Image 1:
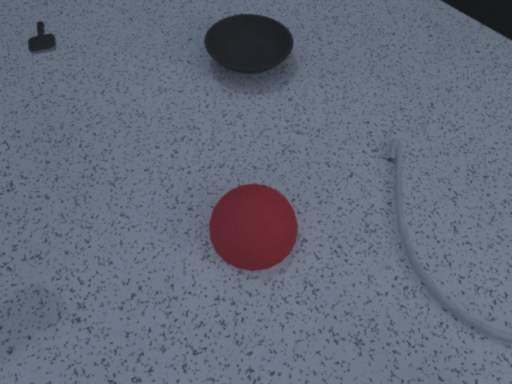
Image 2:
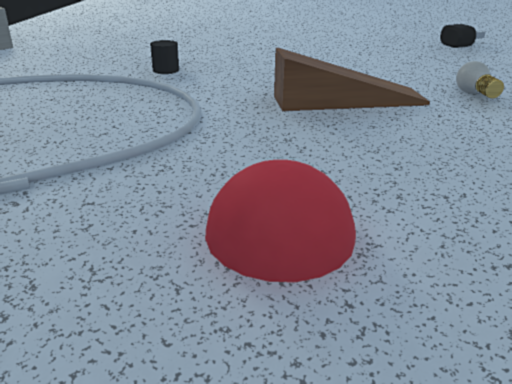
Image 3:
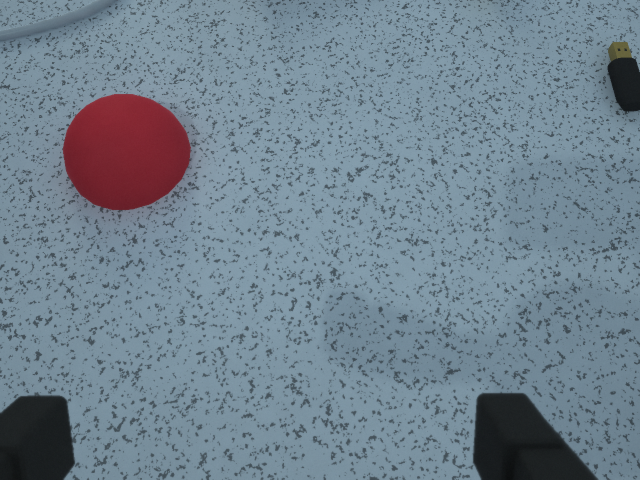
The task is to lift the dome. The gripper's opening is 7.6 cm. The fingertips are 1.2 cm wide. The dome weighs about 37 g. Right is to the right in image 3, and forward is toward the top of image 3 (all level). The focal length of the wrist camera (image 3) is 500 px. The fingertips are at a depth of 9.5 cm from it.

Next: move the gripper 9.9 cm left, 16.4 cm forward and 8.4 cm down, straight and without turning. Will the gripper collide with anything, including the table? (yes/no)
no

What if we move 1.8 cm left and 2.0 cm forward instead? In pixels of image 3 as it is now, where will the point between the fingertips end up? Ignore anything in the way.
[189, 328]
